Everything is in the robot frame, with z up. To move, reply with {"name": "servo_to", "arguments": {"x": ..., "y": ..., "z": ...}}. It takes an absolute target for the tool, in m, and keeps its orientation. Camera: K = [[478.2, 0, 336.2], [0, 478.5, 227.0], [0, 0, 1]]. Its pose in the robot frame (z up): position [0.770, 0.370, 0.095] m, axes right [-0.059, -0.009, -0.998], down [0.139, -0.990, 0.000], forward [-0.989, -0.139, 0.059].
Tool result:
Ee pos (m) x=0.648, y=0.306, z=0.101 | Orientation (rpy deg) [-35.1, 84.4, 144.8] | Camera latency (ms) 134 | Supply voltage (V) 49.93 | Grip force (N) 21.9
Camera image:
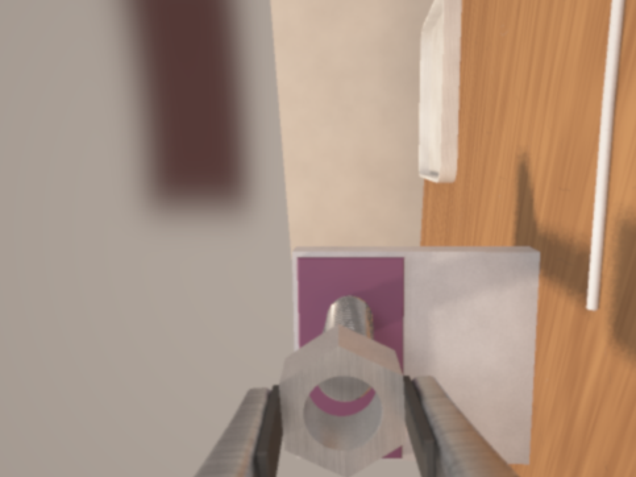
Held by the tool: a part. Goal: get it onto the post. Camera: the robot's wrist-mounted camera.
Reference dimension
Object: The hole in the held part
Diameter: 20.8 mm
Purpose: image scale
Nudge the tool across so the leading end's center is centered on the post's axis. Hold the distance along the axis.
{"name": "servo_to", "arguments": {"x": 0.648, "y": 0.303, "z": 0.101}}
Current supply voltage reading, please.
49.93 V
